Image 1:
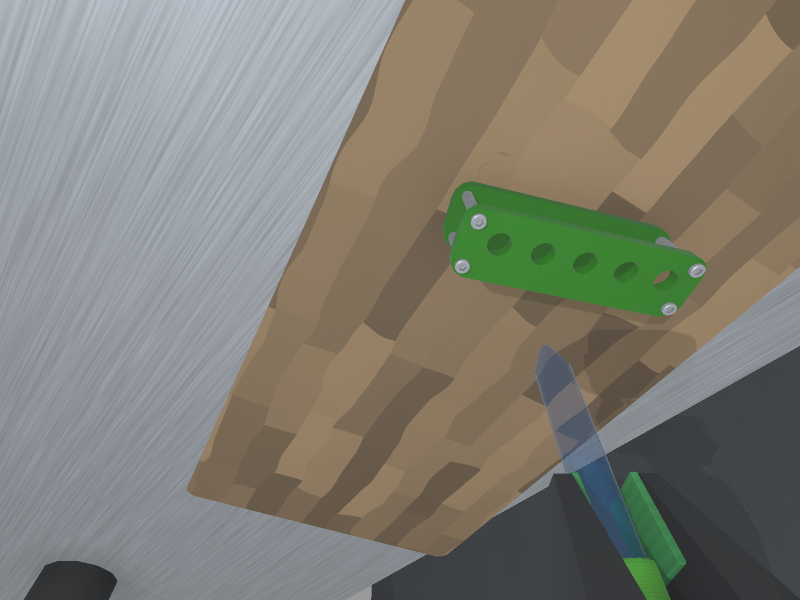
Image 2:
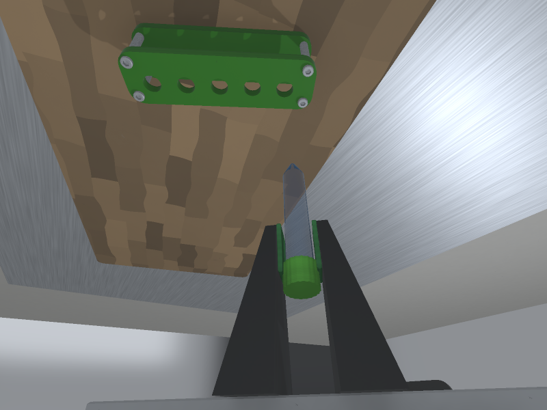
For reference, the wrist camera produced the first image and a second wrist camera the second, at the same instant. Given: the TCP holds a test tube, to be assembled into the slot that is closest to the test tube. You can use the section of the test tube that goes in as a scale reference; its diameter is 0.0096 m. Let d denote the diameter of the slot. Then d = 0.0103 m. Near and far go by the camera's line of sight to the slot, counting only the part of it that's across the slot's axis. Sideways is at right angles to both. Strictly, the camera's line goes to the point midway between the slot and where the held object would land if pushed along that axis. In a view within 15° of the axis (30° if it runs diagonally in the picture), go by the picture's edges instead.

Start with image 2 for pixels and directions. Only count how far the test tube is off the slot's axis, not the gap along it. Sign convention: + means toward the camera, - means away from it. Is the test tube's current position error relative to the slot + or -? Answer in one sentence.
The error is +.
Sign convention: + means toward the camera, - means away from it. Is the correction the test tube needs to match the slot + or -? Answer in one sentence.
The correction is -.
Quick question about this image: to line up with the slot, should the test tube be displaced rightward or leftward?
It should be displaced leftward.
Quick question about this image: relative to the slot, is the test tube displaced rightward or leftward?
It's displaced rightward.
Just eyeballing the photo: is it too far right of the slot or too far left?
It's too far right.
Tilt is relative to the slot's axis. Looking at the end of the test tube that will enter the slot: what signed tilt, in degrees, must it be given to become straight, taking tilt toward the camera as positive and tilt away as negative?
9°
